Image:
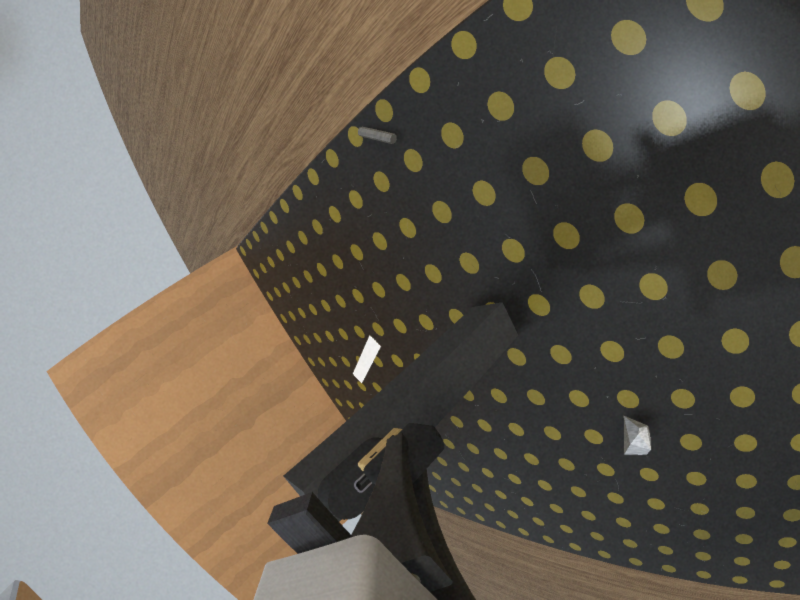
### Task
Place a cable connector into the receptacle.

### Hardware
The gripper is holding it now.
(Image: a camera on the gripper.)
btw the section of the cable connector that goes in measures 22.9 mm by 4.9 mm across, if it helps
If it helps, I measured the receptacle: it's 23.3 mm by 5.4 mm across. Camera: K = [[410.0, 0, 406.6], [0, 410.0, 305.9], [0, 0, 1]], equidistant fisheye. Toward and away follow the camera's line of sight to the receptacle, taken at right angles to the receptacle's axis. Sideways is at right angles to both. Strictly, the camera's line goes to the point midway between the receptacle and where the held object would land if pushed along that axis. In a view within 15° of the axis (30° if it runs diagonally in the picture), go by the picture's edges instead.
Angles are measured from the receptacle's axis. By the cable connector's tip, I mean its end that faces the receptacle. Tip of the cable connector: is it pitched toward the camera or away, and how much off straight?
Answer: Away, 2°
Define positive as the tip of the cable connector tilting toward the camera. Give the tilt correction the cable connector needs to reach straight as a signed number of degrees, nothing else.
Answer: 2
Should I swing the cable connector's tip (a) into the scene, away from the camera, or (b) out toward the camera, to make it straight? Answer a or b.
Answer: b
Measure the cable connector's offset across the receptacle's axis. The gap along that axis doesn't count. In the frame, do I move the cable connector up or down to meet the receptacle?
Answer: down
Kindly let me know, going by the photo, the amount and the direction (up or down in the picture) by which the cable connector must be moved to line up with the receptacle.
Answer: Down, 10.7 mm
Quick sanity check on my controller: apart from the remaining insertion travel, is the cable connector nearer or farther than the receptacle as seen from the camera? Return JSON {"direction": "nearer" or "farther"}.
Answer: {"direction": "nearer"}
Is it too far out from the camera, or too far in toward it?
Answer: Too far in toward the camera, 21.4 mm.
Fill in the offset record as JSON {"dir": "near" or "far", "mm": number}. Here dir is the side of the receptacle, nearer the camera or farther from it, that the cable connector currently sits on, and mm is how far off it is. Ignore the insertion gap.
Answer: {"dir": "near", "mm": 21.4}
